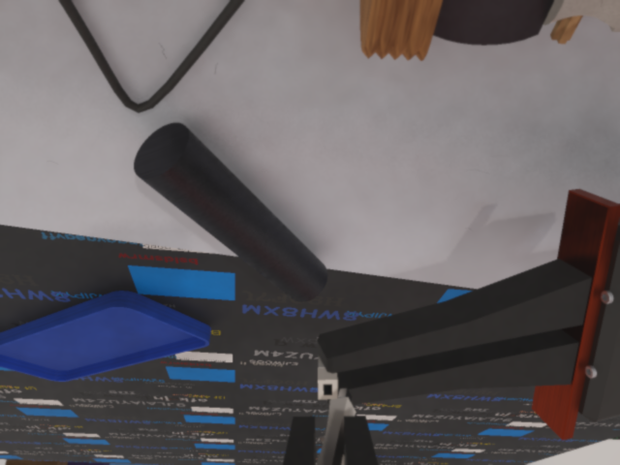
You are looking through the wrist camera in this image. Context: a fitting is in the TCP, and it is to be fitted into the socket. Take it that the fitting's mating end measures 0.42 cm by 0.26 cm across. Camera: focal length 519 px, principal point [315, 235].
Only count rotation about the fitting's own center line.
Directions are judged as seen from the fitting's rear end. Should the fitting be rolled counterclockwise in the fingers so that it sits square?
no
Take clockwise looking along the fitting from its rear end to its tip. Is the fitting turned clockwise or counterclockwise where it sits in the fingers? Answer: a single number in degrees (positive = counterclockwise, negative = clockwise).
+23.1
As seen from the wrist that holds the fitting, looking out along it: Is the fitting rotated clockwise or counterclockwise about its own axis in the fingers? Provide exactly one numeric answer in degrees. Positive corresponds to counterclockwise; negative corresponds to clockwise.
+23.1
